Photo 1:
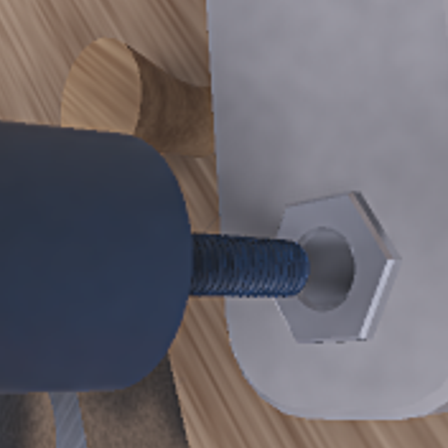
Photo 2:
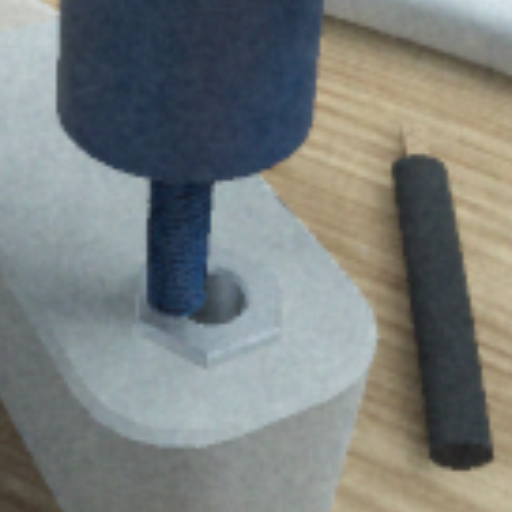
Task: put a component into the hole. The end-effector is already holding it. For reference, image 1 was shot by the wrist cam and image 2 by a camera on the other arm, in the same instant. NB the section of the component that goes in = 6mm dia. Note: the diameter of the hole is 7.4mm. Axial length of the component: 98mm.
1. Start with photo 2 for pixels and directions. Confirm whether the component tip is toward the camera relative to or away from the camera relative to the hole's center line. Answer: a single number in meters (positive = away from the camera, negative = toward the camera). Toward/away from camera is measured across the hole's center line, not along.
-0.002
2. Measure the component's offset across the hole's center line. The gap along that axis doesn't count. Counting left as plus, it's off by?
3 mm
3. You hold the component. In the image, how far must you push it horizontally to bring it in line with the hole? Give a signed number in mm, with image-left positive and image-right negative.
-3 mm
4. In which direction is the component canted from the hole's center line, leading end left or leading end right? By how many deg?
0 degrees
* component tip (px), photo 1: x=288, y=268
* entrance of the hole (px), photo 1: x=321, y=269
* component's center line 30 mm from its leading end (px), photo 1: x=39, y=257
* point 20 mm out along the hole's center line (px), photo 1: x=171, y=264
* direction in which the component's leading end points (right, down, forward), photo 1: [0.73, 0.06, 0.68]
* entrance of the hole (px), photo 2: x=208, y=294
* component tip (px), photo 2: x=175, y=297
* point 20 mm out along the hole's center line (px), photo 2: x=222, y=136
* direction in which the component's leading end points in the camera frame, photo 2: [-0.04, 0.60, 0.80]
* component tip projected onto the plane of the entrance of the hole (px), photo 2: x=174, y=303
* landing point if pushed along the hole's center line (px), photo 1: x=293, y=268
